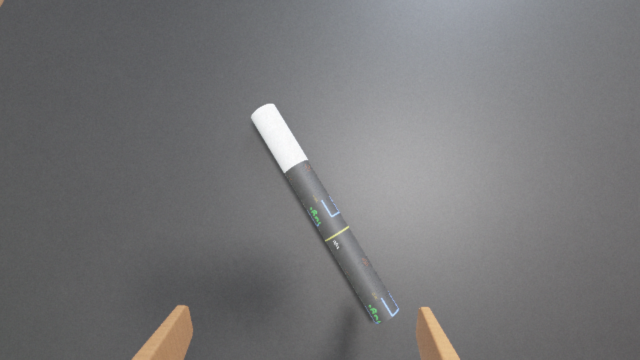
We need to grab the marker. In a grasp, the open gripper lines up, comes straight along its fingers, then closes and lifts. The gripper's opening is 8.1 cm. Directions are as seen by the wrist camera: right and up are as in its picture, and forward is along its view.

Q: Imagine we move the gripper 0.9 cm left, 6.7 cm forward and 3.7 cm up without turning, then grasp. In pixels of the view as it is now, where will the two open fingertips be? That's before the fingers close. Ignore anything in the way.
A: (219, 203) and (366, 202)

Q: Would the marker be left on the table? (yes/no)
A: yes

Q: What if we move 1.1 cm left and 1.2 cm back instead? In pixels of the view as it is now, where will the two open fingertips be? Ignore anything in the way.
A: (143, 333) and (393, 335)

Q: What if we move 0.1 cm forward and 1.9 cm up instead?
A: (191, 265) and (416, 266)

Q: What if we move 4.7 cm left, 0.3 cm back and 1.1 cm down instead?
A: (52, 352) and (281, 355)

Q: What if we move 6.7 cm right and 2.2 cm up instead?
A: (375, 256) and (605, 257)

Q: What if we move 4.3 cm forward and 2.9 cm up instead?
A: (223, 223) and (391, 223)

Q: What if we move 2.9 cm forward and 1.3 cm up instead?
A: (215, 264) and (398, 264)
